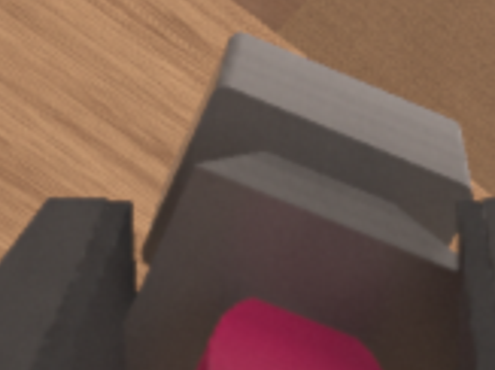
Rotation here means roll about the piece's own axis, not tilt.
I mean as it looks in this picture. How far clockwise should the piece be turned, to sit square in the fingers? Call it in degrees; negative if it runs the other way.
-24.4
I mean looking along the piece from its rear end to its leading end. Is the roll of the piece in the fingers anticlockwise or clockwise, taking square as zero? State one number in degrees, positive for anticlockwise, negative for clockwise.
-24.4
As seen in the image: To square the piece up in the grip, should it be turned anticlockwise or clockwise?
Anticlockwise
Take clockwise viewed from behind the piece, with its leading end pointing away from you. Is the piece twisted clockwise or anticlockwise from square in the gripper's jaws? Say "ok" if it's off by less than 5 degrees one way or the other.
Clockwise
